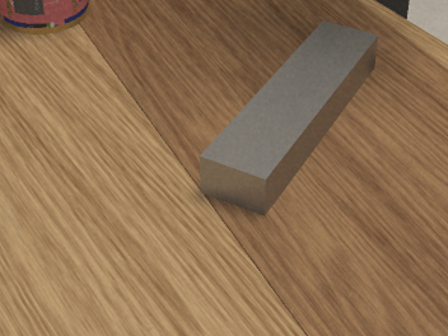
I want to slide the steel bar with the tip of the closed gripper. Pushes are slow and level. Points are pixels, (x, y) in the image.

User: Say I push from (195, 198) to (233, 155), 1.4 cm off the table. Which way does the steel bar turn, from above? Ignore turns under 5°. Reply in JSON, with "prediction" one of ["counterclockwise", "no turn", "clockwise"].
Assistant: {"prediction": "no turn"}
